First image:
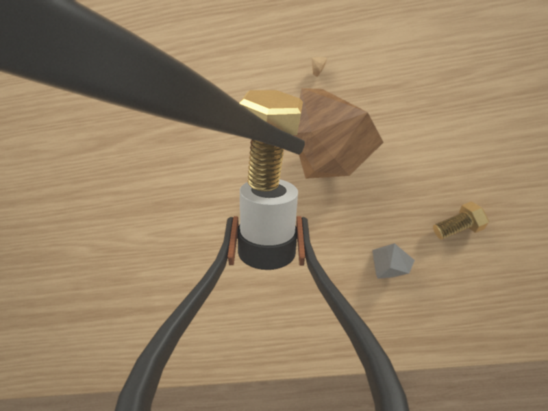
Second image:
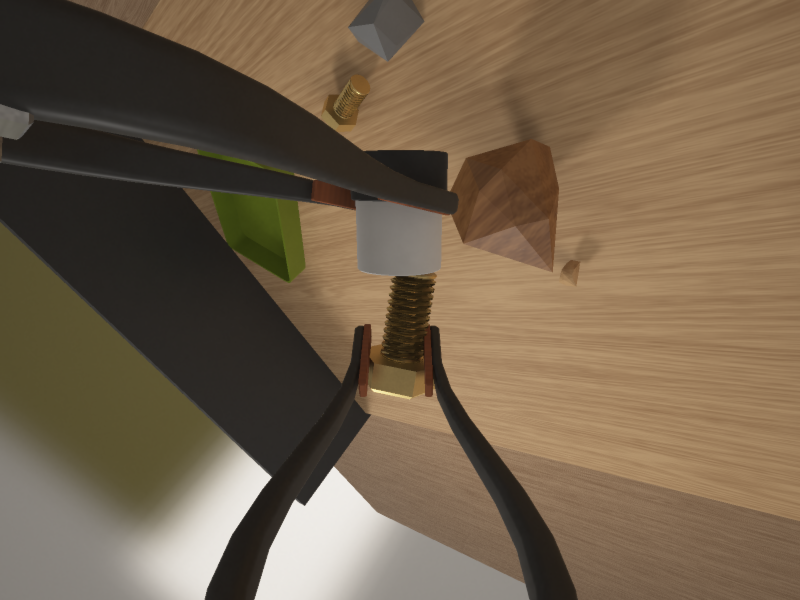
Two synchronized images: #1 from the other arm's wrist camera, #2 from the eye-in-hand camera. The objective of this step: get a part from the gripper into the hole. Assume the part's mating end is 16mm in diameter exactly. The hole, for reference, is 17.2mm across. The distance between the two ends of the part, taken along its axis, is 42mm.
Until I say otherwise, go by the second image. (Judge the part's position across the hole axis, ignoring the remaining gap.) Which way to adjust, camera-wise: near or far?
Near.
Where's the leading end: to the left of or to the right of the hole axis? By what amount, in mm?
5.3 mm right
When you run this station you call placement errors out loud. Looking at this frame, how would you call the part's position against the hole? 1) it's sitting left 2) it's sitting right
2
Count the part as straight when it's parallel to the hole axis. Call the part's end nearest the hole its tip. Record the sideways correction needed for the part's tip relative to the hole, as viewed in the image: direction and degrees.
Left, 8.6°
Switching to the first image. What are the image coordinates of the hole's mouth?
(268, 189)
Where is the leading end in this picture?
(263, 183)
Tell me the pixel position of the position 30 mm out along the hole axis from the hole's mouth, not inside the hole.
(270, 128)
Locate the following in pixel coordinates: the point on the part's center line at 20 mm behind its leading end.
(267, 146)
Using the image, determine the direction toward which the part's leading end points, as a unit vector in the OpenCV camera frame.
[-0.12, 0.79, 0.60]
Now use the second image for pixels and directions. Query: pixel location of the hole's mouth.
(399, 268)
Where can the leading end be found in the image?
(414, 271)
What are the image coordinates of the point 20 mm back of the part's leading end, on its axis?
(406, 326)
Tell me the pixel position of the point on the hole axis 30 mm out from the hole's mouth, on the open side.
(399, 351)
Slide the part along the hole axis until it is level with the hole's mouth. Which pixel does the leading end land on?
(415, 267)
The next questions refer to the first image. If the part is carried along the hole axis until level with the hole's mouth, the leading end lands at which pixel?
(263, 185)
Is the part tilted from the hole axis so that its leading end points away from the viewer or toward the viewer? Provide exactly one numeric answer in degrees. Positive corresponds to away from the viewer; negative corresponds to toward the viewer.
7.6
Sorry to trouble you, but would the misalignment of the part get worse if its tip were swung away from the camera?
Yes
